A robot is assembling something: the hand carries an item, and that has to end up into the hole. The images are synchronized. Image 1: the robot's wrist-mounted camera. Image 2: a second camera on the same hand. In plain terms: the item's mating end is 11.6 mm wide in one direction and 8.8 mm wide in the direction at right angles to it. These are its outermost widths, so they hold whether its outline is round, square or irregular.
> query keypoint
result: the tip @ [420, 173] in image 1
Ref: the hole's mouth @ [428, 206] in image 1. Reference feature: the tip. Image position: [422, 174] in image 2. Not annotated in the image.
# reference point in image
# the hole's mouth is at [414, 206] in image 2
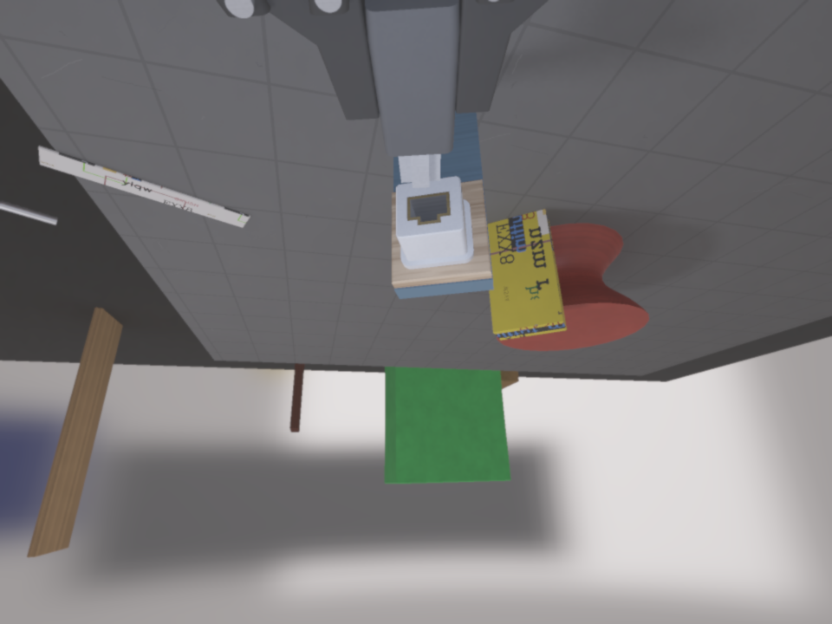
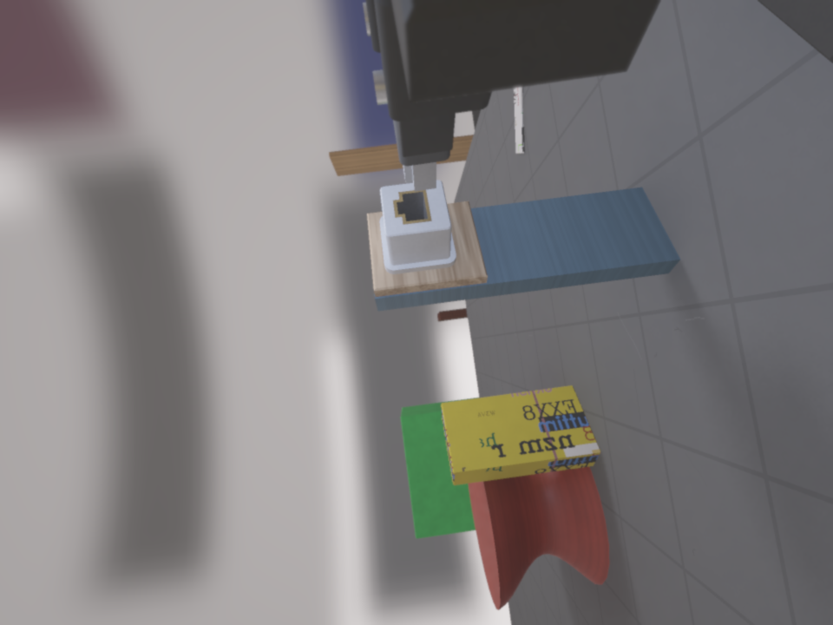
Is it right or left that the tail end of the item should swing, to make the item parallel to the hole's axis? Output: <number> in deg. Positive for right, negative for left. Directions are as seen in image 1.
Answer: -8
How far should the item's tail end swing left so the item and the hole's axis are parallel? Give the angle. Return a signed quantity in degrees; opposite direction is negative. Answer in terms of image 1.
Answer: 8
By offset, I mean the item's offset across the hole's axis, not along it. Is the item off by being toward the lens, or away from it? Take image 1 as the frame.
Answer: Away from the lens, 3.0 mm.
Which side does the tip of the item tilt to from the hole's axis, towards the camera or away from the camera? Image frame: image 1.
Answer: Away
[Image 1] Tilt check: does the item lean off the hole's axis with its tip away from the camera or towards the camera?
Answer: Away
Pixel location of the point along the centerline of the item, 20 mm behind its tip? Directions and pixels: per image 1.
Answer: [417, 122]
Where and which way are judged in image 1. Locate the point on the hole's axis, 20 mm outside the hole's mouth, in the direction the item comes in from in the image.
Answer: [416, 165]
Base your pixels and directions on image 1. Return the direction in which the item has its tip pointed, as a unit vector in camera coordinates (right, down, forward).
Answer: [0.04, 0.35, 0.94]
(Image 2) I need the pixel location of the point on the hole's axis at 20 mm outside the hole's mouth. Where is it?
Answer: [411, 157]
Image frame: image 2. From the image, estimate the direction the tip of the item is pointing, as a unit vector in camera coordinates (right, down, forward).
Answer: [0.04, 0.35, 0.94]
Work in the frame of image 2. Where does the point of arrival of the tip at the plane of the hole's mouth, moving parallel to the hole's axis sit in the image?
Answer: [423, 204]
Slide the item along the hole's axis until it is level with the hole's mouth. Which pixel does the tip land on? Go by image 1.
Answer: [427, 198]
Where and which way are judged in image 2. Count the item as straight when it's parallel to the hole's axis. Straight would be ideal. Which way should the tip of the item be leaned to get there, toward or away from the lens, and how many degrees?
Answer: Toward the lens, 9°
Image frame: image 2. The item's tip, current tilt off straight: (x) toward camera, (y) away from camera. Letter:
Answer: y
